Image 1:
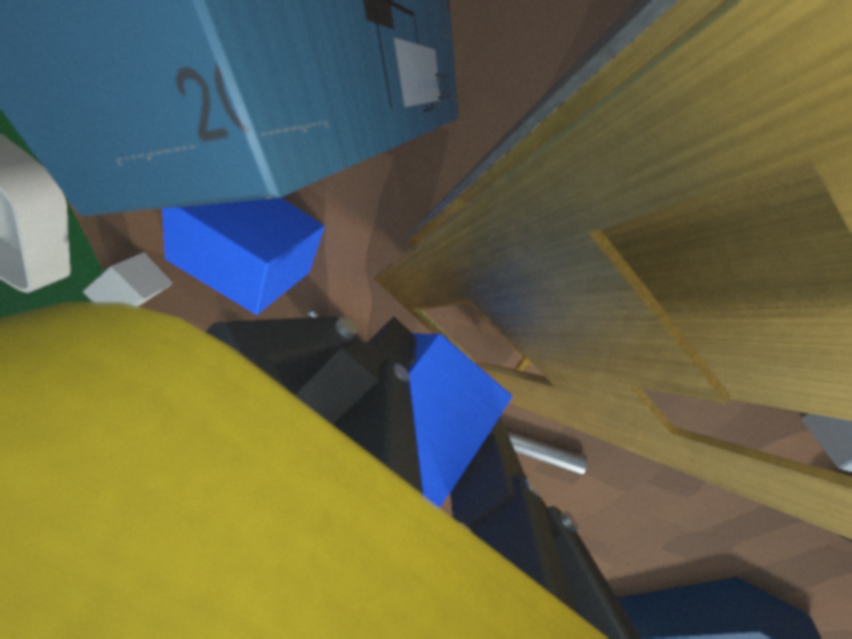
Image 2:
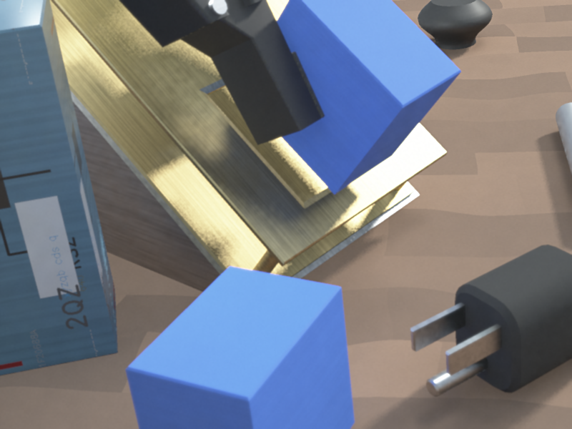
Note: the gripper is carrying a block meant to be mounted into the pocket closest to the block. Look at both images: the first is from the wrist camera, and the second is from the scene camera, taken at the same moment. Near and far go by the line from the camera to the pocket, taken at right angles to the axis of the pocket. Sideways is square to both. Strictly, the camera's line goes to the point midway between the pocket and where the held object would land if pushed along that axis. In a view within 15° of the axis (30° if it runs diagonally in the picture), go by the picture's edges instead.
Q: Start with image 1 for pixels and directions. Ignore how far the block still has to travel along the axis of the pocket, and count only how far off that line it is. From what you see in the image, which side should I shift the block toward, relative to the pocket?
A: The right

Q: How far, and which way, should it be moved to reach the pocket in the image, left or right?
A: 2.2 mm right

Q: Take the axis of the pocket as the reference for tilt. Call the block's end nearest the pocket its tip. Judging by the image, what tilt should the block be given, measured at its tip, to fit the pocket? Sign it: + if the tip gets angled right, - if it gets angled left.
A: 2°

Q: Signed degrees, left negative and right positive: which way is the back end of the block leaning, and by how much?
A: +2°

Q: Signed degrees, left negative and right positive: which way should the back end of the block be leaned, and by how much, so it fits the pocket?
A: -2°

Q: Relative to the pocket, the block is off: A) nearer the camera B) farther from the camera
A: B

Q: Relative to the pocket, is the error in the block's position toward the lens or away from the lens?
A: Away from the lens
